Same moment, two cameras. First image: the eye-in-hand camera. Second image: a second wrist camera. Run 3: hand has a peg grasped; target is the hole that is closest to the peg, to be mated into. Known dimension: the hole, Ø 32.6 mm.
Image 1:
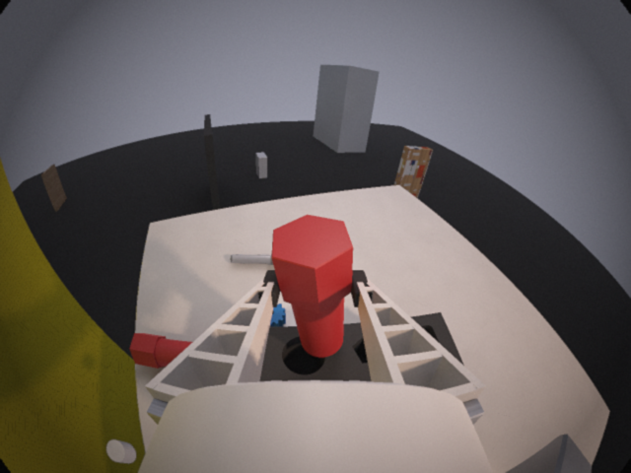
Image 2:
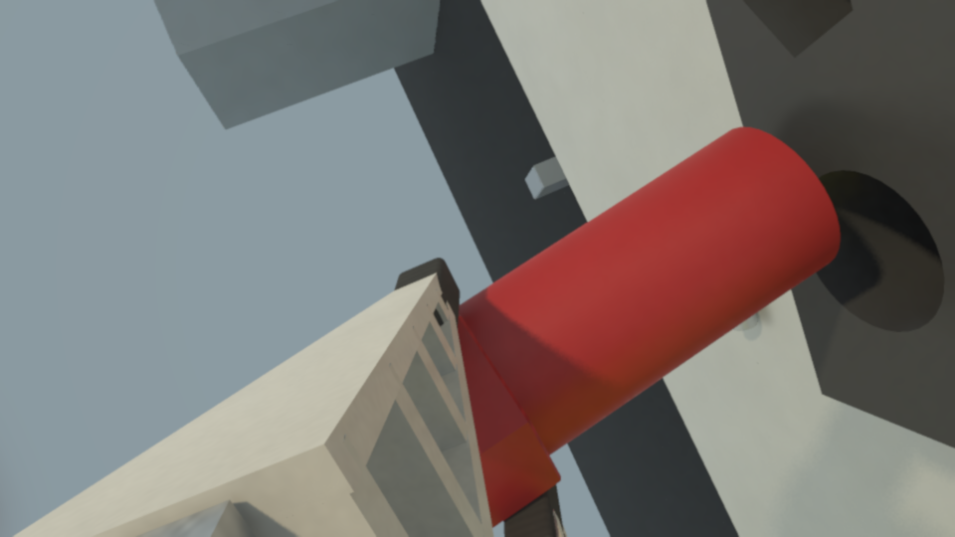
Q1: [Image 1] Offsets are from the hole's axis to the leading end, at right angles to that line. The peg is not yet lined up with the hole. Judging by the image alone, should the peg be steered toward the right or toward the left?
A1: Toward the left
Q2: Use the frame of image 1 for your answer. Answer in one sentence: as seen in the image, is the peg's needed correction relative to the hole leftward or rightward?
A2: Its needed correction is leftward.
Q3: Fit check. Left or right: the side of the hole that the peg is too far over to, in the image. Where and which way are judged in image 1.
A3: Right
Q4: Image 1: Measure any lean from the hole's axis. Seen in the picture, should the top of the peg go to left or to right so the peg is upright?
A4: right
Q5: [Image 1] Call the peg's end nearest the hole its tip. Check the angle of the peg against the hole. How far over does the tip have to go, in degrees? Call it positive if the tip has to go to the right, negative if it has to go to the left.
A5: -10°
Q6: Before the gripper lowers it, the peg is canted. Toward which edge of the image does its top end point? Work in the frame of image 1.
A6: Left
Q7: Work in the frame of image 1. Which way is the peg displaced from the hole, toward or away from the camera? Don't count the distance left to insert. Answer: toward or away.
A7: away
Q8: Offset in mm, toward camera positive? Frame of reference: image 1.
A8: -13.0 mm
